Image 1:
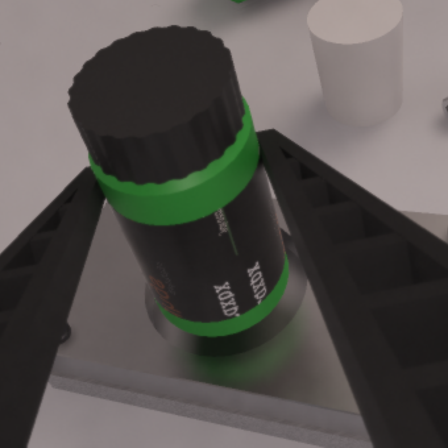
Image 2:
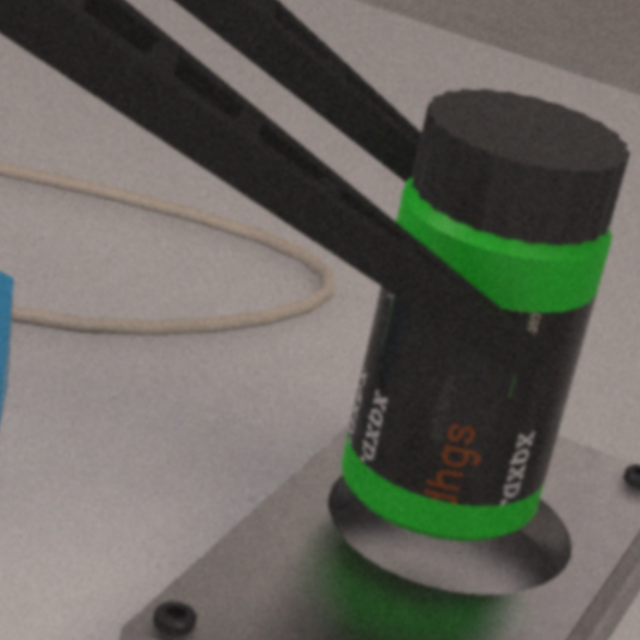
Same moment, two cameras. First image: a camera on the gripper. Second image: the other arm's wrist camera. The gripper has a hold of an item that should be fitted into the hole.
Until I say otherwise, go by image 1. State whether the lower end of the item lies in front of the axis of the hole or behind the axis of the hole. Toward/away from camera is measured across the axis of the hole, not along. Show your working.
Image 1: leading end at (222, 279), hole at (224, 280)
Image 2: leading end at (437, 491), hole at (450, 521)
Let g be the gap along the axis, d the offset away from image 1's camera, and s the offset to the right in image 1
s ≈ -0.5 mm
In image 1 it looks 0.4 mm out along the axis: 0.59 g + 0.8 d = 0.4
In image 2 it looks 4.2 mm out along the axis: 0.86 g + 0.16 d - 0.48 s = 4.2
Solving: g = 5.2 mm, d = -3.4 mm
Final answer: In front
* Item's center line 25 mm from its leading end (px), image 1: (198, 214)
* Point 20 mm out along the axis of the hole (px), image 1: (206, 231)
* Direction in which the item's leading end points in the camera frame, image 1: [0.23, 0.71, 0.67]
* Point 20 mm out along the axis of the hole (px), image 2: (477, 417)
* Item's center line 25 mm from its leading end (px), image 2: (471, 358)
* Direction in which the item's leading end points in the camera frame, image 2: [-0.22, 0.88, 0.42]
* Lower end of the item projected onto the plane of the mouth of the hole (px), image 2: (430, 518)
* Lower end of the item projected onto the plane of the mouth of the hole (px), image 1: (226, 291)
